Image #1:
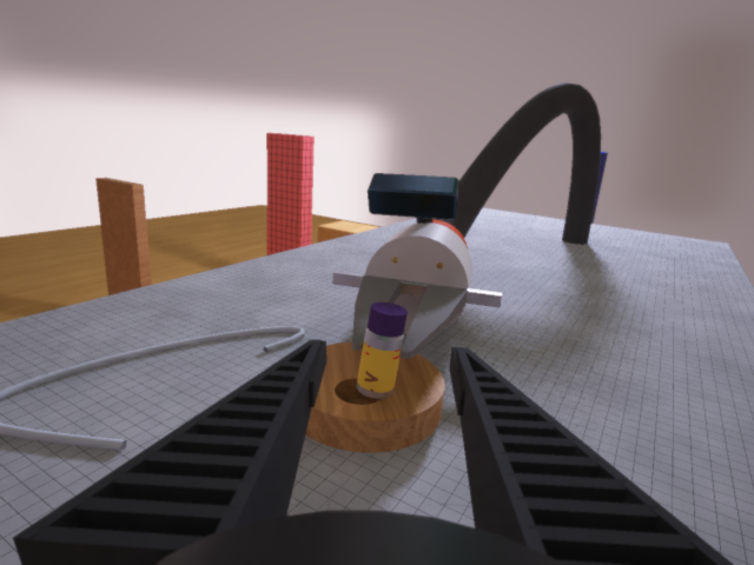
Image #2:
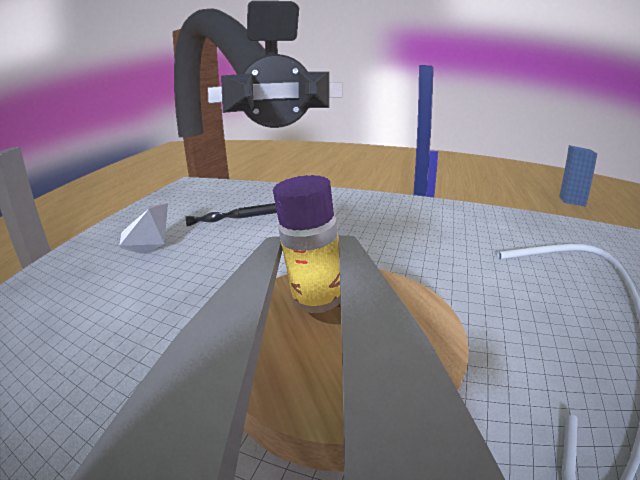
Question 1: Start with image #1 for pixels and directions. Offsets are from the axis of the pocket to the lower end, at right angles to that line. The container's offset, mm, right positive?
8.0 mm
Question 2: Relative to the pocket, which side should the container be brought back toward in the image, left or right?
Left
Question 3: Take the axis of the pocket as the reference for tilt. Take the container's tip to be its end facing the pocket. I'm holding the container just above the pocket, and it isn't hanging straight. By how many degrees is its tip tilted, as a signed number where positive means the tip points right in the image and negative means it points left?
-5°
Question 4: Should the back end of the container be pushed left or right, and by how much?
Left, 5°
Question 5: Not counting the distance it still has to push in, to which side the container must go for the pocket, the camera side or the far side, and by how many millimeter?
To the far side, 1.8 mm.
